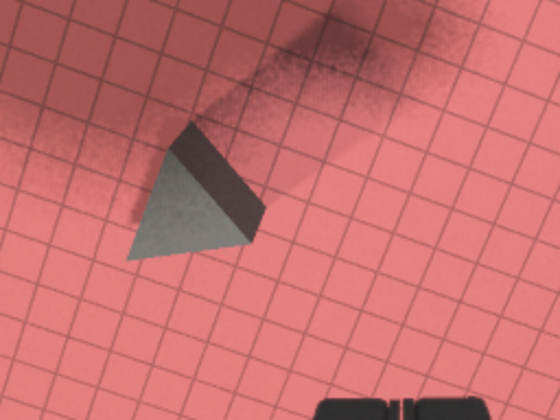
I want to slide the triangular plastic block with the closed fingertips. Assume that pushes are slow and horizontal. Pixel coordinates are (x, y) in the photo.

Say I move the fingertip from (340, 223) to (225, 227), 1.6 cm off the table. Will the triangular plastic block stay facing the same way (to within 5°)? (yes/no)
no
